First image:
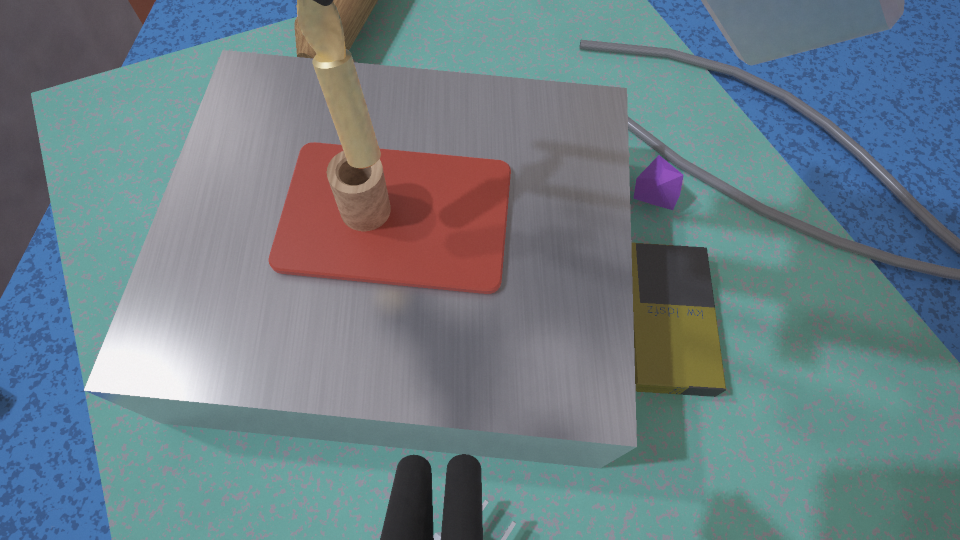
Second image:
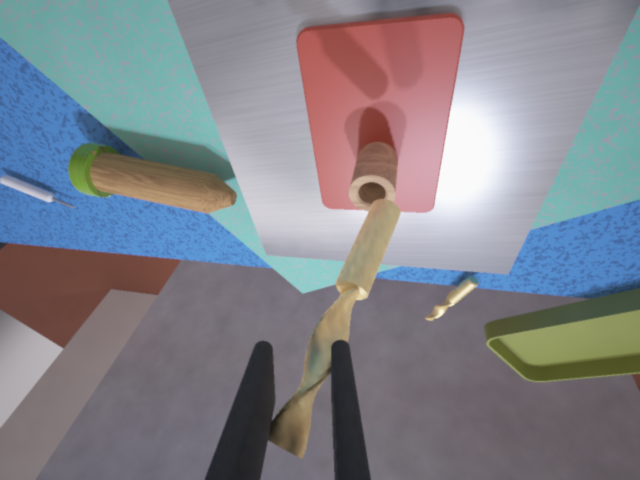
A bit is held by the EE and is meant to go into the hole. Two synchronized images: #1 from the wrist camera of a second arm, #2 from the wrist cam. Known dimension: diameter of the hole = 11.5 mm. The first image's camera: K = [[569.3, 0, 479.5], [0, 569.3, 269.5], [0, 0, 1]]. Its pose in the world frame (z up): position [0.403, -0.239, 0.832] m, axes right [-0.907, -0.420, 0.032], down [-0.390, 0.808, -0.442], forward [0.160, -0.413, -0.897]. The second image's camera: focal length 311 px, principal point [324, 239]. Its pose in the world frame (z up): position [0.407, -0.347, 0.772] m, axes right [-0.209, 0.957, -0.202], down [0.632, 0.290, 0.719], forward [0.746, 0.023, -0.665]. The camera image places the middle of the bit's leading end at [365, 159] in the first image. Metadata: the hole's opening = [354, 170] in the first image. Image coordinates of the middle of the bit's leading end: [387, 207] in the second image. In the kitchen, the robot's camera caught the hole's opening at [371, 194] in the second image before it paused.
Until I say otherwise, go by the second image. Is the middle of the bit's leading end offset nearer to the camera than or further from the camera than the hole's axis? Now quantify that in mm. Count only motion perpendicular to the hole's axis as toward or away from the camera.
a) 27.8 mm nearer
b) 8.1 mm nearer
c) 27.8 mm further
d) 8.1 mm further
b
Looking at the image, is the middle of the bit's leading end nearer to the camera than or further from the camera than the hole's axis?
Nearer
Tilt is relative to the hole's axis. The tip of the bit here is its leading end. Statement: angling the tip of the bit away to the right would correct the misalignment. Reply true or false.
false
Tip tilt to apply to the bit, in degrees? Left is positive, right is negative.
+13°
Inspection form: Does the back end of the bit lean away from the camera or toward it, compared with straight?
The back end leans 11° away from the camera.
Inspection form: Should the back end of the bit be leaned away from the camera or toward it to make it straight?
The back end should be leaned 11° toward the camera.
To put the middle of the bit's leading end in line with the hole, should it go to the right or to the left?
Left
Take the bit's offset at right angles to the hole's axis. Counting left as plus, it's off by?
-6.4 mm
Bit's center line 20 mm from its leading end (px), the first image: [346, 104]
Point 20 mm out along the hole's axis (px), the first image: [344, 132]
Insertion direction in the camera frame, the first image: [-0.03, 0.44, 0.90]
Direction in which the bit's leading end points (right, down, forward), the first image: [0.11, 0.66, 0.74]
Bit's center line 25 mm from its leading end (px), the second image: [362, 264]
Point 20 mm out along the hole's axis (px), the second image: [366, 228]
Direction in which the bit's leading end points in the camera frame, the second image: [0.41, -0.79, 0.46]
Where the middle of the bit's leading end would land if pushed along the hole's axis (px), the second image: [389, 180]
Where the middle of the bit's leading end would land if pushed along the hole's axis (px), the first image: [372, 189]
